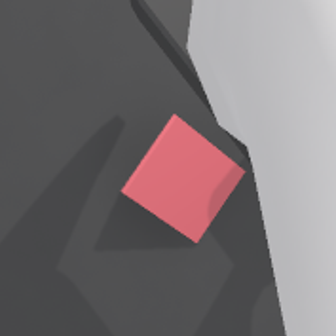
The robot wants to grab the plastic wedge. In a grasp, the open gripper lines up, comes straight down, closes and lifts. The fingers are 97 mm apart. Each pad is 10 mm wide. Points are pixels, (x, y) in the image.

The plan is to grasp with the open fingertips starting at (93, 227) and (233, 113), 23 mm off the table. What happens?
It's held firmly, and lifts cleanly.
